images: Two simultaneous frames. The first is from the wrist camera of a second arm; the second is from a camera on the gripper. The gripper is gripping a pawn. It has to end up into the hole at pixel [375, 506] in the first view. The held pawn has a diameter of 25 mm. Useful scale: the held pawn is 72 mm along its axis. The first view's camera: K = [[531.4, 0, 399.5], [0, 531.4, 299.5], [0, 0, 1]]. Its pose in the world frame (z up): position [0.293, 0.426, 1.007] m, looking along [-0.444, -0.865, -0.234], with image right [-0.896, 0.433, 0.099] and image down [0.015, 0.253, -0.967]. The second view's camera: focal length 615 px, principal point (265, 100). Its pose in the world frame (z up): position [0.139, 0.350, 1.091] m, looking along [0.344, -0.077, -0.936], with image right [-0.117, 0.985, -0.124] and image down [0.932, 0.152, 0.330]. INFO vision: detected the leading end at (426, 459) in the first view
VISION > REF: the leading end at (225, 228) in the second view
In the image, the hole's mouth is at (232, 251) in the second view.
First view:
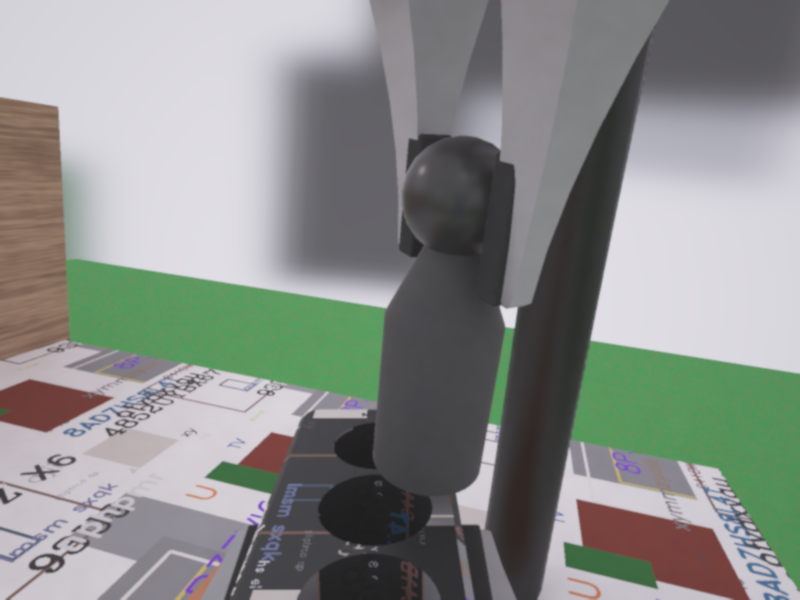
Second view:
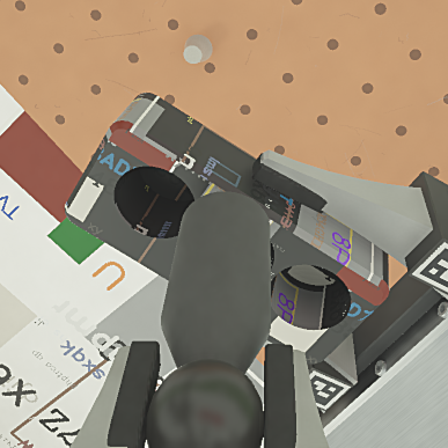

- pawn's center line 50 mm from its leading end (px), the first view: (453, 254)
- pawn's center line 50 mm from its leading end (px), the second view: (210, 374)
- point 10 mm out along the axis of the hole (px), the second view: (225, 273)

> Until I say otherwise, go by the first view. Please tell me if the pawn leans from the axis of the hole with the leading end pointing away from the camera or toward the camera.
away

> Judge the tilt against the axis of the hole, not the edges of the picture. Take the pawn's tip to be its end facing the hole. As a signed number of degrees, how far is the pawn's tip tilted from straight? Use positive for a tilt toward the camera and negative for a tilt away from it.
-8.1°

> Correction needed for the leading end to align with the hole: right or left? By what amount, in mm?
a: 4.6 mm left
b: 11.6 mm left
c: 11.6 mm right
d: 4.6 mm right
b

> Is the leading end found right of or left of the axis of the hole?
right
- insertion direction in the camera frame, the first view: [0.00, 0.97, 0.24]
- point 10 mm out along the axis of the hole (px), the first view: (374, 466)

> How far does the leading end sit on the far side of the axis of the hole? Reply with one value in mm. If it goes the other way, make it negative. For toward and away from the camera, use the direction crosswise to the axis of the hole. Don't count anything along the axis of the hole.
7.4

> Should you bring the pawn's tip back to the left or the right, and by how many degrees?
The right, 5.0°
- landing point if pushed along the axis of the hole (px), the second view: (231, 213)
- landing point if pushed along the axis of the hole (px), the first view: (426, 487)
